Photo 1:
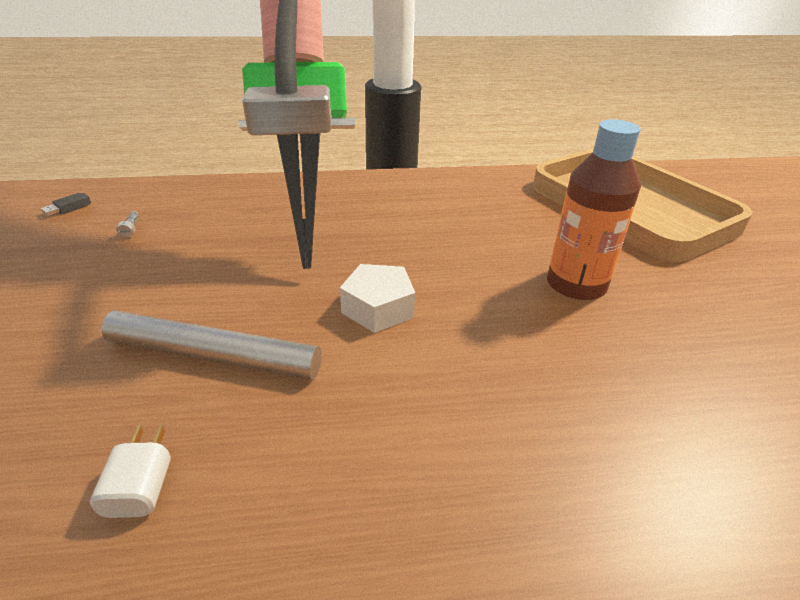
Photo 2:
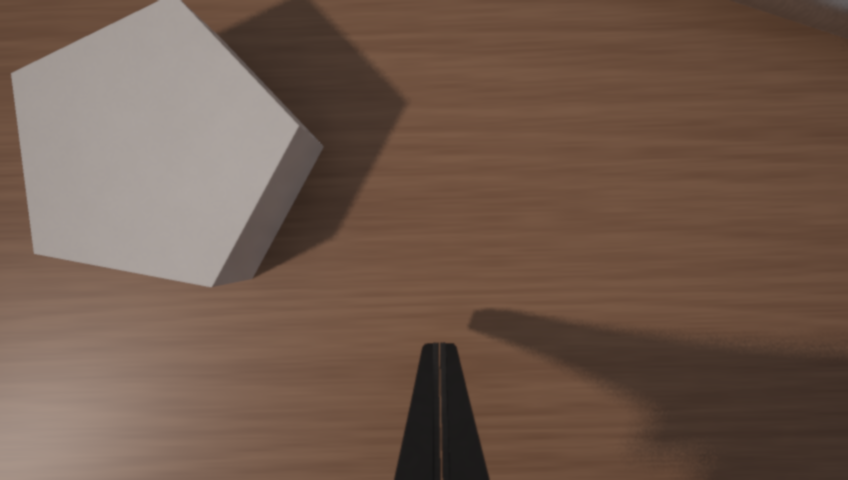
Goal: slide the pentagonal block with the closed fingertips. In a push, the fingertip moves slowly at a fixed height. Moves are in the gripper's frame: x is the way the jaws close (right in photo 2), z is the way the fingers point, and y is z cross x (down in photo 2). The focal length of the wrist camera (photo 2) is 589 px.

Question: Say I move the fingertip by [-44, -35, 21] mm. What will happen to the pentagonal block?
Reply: It slides, and turns counterclockwise by about 10° (seen from above).

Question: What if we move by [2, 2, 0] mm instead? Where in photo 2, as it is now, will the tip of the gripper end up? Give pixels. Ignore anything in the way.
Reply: [448, 357]

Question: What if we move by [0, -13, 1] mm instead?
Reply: [438, 298]

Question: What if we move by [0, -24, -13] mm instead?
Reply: [438, 297]
